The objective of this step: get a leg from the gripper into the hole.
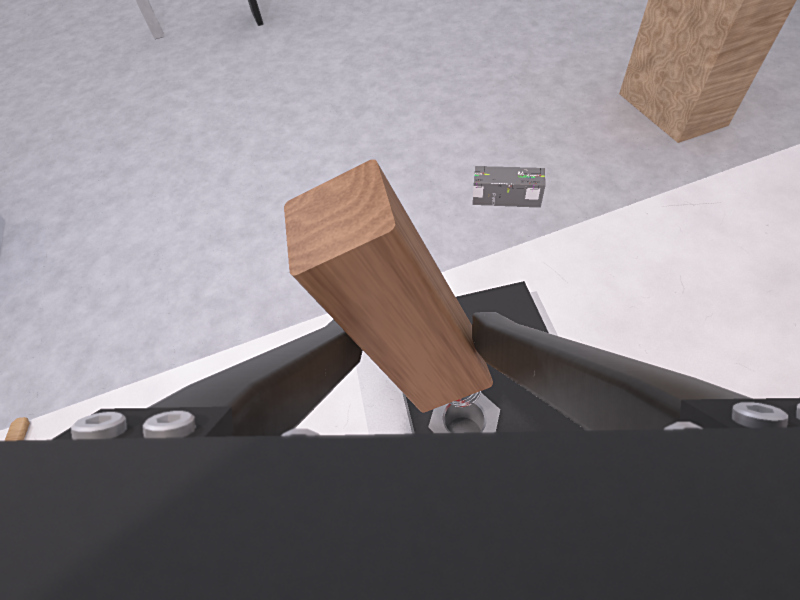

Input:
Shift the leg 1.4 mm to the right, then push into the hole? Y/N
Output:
No. Tilt the leg's rear end 17.5° to the right and 3.3° away from the viewer, pivoting on its lower end. Then make that move, and push it straight in.
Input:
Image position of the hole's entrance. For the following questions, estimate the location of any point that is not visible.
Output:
(464, 418)
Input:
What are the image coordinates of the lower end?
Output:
(463, 389)
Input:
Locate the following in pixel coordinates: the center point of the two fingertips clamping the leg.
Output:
(418, 330)
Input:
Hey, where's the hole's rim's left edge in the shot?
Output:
(444, 416)
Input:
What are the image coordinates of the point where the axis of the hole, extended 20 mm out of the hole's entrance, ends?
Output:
(465, 399)
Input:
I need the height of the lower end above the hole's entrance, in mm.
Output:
28.8
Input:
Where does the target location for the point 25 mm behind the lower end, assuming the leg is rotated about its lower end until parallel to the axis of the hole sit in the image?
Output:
(464, 358)
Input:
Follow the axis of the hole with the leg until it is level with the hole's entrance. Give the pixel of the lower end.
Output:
(461, 417)
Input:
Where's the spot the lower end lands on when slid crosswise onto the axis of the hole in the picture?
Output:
(466, 390)
